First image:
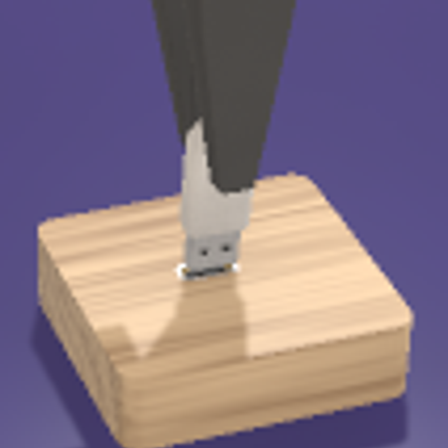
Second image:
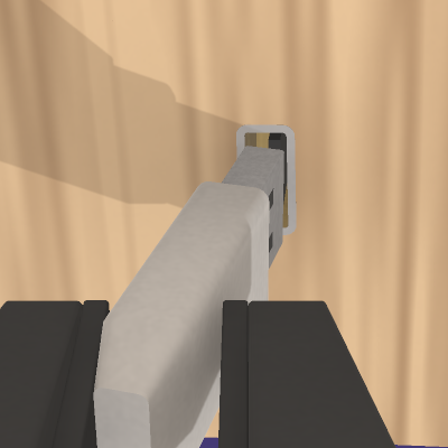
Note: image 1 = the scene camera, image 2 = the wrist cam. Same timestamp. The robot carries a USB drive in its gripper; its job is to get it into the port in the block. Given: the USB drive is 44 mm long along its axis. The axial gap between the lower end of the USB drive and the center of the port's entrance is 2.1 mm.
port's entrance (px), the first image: (207, 268)
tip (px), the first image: (210, 261)
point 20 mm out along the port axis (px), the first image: (209, 196)
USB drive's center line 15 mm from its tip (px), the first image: (215, 214)
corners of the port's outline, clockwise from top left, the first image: (178, 268), (227, 258), (235, 269), (185, 279)
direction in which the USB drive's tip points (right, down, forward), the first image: [0.00, 0.64, 0.77]
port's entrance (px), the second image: (266, 181)
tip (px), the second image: (264, 195)
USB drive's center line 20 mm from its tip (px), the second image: (211, 286)
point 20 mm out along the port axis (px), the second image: (248, 274)
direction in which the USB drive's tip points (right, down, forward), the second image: [0.28, -0.45, 0.85]
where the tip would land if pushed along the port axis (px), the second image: (266, 186)
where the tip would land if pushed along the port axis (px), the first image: (210, 268)
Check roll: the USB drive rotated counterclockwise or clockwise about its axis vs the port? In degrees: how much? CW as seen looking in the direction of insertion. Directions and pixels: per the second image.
2.1° clockwise
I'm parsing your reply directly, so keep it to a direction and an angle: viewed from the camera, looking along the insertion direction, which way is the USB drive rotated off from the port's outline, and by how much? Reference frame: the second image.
clockwise 2.1°
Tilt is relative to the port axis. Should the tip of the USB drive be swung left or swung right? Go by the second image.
It should be swung left.
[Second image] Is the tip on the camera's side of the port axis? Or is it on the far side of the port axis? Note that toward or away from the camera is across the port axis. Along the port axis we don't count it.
far side
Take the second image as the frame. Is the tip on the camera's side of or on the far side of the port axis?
far side
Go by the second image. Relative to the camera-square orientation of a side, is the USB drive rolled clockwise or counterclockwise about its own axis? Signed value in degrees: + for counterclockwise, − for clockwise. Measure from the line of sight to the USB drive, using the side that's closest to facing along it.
26.0
